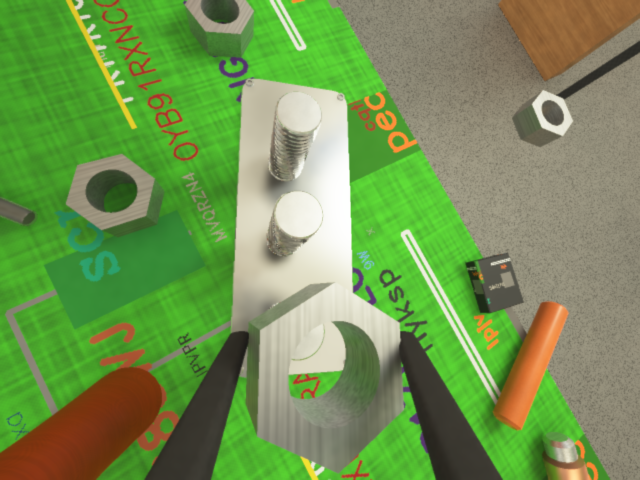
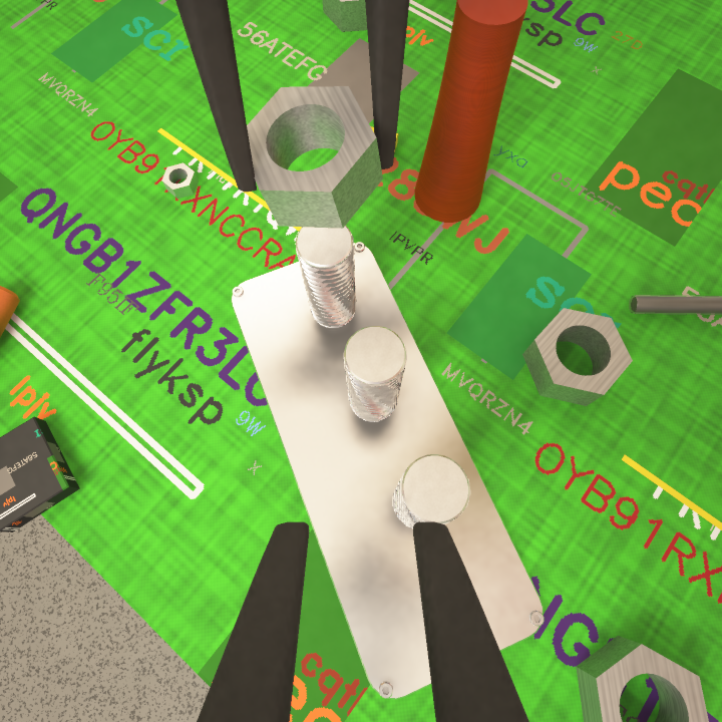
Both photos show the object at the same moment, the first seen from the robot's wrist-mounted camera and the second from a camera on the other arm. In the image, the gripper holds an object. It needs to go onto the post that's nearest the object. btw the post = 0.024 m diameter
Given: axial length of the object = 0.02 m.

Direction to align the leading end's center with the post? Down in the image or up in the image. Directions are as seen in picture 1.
Up

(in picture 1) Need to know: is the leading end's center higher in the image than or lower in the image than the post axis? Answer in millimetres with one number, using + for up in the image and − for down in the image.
-3

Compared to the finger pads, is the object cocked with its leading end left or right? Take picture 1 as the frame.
Left

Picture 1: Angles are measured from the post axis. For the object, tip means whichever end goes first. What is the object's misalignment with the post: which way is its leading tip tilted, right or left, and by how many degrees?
Left, 8 degrees

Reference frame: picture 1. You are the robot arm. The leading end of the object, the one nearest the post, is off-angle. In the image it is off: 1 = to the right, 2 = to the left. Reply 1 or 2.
2

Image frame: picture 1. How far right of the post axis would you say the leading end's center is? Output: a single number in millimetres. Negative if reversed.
-2

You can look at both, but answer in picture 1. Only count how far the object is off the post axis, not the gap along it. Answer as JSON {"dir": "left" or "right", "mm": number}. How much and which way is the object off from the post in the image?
{"dir": "left", "mm": 2}

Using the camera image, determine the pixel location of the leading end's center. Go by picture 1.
(309, 355)

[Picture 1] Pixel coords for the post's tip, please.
(299, 332)

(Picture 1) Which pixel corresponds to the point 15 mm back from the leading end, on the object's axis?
(328, 367)

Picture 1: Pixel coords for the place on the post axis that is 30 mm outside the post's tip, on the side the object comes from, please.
(314, 343)

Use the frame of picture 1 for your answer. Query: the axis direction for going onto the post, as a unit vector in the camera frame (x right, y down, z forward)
[-0.23, 0.18, 0.95]

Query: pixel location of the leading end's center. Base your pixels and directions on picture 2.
(319, 178)

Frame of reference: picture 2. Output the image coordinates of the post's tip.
(324, 240)

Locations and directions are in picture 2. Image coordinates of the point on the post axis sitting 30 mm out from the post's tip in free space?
(317, 193)

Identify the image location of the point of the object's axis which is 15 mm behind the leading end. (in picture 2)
(309, 148)

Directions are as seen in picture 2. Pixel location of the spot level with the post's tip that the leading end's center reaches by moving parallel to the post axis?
(326, 232)

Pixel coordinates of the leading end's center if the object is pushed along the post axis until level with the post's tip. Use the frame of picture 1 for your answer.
(294, 340)

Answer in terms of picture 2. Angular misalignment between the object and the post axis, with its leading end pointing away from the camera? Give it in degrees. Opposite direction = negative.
1
